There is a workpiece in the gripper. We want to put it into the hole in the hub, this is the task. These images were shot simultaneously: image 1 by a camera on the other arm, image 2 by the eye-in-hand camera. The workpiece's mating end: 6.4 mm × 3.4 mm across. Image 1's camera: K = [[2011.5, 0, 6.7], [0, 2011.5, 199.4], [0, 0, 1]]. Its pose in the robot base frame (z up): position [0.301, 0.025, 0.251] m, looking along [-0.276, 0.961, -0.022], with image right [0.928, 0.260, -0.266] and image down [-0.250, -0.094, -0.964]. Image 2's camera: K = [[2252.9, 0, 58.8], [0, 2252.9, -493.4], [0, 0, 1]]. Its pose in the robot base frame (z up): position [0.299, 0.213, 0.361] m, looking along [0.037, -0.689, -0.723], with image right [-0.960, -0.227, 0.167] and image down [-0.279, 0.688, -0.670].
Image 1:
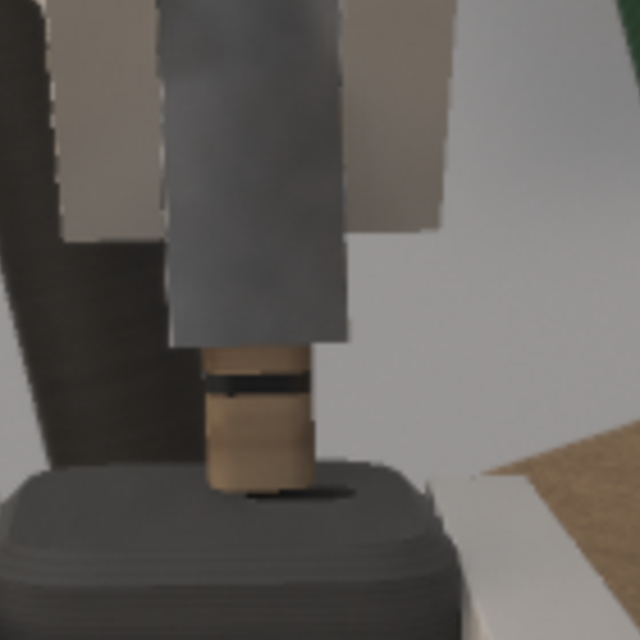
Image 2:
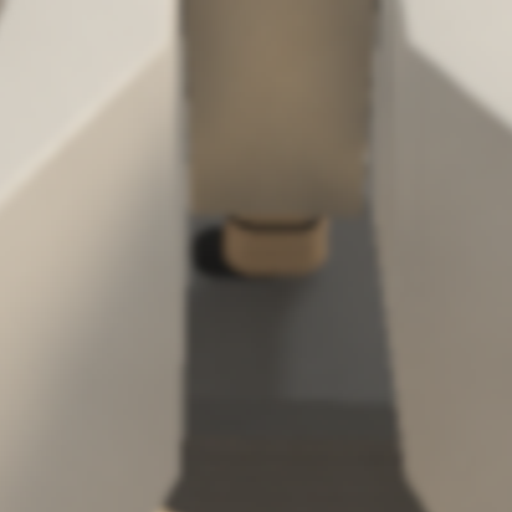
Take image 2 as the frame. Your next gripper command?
Shift the workpiece 2.3 mm to the left. Then push it straight in.
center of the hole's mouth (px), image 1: (301, 493)
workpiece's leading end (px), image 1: (262, 484)
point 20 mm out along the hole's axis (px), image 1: (291, 159)
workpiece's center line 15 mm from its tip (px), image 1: (254, 235)
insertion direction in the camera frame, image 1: [0.04, 1.00, 0.07]
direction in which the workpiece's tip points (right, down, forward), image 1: [0.04, 1.00, 0.08]
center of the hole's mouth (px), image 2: (239, 251)
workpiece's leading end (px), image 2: (274, 250)
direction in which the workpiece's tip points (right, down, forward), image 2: [0.06, 0.71, 0.70]
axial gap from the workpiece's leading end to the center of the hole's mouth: 0.6 mm
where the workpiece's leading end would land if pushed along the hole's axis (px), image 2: (274, 254)
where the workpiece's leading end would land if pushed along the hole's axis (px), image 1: (262, 493)
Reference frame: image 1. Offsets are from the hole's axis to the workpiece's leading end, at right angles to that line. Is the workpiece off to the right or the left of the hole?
It's off to the left.
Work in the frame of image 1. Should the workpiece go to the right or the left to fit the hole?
It should go to the right.
